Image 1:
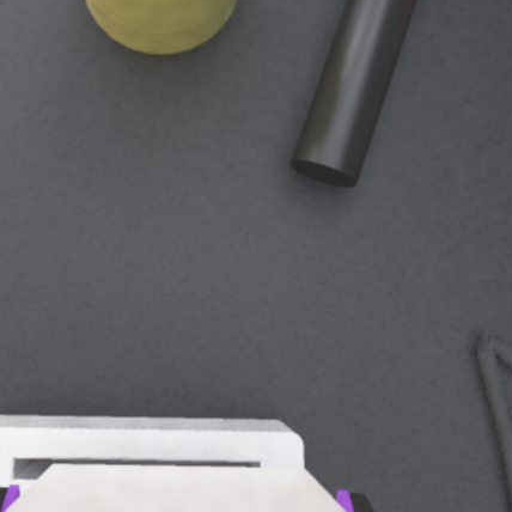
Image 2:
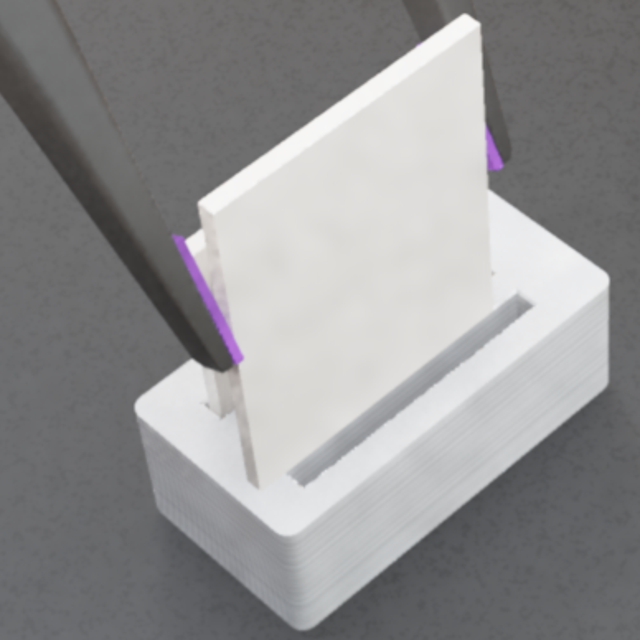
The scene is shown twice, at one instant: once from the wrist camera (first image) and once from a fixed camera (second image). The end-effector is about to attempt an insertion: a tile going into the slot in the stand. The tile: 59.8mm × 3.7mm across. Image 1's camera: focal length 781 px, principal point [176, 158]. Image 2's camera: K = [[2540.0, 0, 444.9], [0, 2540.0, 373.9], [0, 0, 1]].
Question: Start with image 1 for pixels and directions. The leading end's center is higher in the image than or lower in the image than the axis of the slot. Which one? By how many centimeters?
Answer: 0.0 cm
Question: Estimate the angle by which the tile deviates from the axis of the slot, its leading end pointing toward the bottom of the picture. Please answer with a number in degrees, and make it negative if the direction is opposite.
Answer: 0
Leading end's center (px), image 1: [178, 474]
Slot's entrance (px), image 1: [136, 471]
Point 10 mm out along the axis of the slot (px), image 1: [134, 478]
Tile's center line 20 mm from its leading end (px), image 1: [178, 490]
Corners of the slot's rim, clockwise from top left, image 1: [13, 458], [260, 462], [261, 484], [12, 480]
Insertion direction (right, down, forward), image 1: [0.01, 0.23, 0.97]
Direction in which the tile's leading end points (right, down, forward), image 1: [0.01, 0.23, 0.97]
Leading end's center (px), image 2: [373, 394]
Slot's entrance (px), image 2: [413, 385]
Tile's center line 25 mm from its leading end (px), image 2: [364, 307]
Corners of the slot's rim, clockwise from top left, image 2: [285, 470], [516, 290], [534, 304], [303, 486]
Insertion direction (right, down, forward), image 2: [0.05, 0.63, 0.78]
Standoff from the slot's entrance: 0.7 cm
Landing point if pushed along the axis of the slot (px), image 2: [375, 417]
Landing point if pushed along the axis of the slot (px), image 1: [178, 469]
